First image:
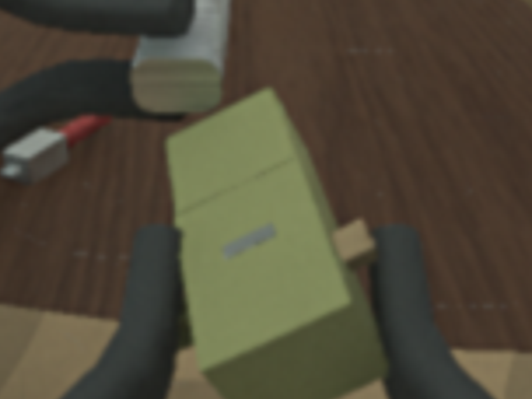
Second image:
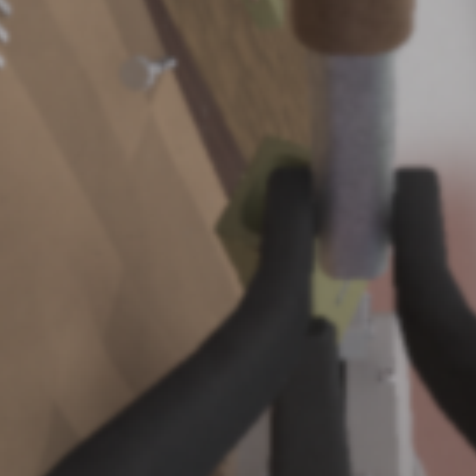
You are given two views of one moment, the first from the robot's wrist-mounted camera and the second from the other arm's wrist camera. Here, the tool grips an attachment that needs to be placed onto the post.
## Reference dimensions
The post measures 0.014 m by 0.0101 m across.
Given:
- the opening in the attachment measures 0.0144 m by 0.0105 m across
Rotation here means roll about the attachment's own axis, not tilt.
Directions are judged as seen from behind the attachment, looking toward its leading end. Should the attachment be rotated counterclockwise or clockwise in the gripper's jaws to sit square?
clockwise

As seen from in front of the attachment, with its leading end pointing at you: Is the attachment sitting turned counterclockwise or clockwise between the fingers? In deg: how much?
clockwise, 25°

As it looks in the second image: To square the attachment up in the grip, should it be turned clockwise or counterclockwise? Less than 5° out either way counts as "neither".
counterclockwise
